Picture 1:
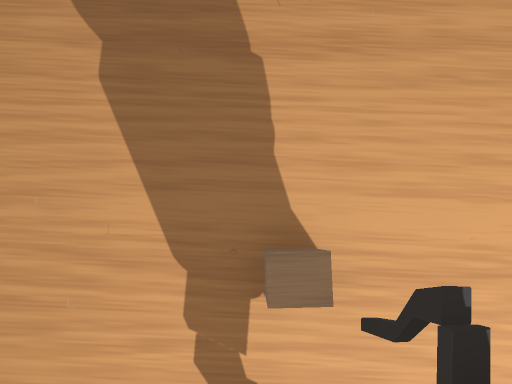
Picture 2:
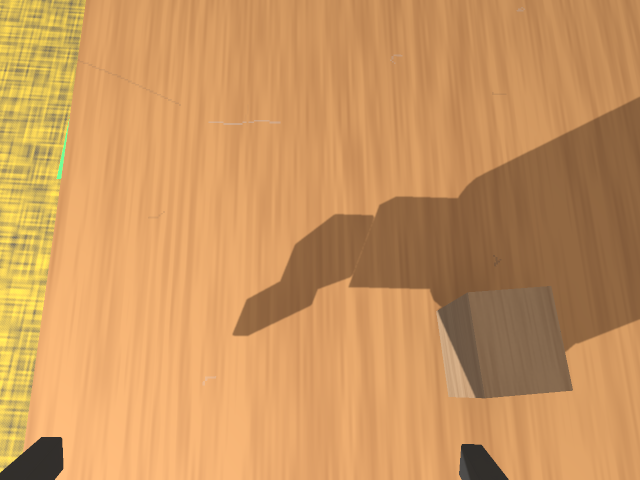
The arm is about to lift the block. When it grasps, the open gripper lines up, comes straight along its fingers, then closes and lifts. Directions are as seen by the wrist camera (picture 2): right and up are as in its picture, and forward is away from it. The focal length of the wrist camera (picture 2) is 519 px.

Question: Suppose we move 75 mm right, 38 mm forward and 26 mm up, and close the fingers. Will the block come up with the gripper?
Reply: Yes

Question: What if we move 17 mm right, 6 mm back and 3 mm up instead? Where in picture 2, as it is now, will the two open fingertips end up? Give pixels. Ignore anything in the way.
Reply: (117, 449) and (530, 456)

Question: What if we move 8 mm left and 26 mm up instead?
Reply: (33, 353) and (431, 362)
